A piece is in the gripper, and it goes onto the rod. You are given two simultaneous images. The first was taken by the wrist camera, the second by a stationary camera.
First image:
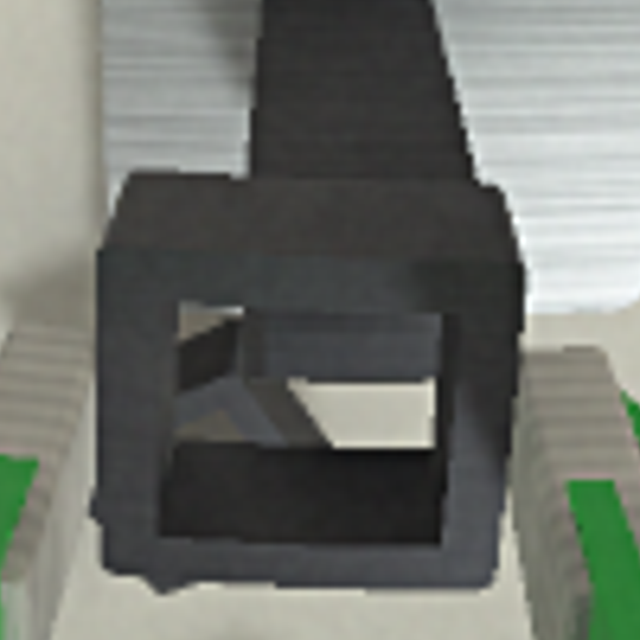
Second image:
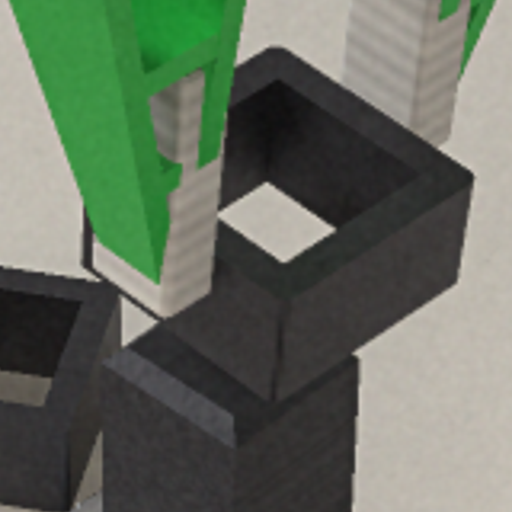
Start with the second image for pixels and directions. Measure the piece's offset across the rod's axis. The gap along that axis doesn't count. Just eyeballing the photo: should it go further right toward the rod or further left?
It should go further left.

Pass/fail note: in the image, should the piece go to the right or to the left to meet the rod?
To the left

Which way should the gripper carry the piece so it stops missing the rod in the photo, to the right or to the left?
It should carry it to the left.

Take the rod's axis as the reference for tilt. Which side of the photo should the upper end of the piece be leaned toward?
The left.

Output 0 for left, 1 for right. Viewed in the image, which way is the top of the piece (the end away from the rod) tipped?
1

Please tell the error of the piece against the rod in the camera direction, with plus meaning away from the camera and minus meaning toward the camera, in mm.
+2.3 mm

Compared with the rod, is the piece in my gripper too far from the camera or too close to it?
It's too far from the camera.
